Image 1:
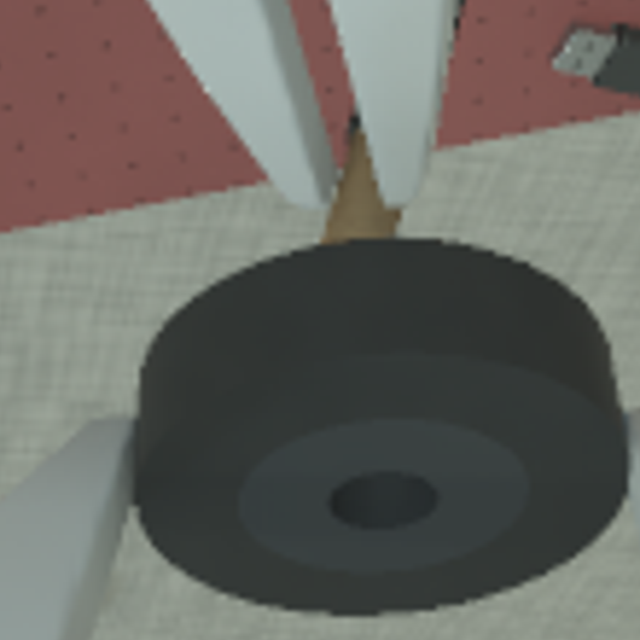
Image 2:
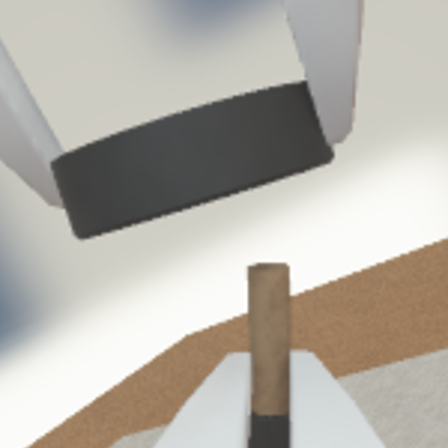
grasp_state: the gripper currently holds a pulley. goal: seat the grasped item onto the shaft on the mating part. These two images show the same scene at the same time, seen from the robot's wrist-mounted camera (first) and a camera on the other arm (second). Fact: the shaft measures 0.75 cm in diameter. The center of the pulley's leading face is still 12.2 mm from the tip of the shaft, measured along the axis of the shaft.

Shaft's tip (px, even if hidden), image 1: (331, 332)
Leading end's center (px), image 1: (374, 386)
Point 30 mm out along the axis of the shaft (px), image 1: (257, 592)
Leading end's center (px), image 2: (206, 201)
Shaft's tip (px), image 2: (268, 266)
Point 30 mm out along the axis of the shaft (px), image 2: (263, 83)
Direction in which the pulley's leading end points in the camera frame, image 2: [0.29, 0.94, 0.19]
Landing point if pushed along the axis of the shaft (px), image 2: (209, 276)
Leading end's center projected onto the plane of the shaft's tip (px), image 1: (401, 284)
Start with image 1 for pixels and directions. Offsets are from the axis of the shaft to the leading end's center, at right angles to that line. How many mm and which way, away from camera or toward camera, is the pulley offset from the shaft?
10.8 mm toward the camera.
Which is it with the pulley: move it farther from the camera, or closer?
Move it farther from the camera, 10.8 mm.
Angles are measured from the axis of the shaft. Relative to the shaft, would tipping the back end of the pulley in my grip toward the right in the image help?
No
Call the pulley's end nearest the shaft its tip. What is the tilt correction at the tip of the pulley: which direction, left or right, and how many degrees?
Right, 15°
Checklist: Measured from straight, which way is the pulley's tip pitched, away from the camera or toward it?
The tip is pitched 3° away from the camera.
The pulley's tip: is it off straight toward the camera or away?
Away, by 3°.
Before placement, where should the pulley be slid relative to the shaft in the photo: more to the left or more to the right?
It should be slid more to the left.
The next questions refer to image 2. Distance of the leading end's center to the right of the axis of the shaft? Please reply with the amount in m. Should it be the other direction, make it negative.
-0.0098
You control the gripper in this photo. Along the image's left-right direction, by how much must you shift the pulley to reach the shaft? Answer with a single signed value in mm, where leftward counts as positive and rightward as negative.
-9.8 mm
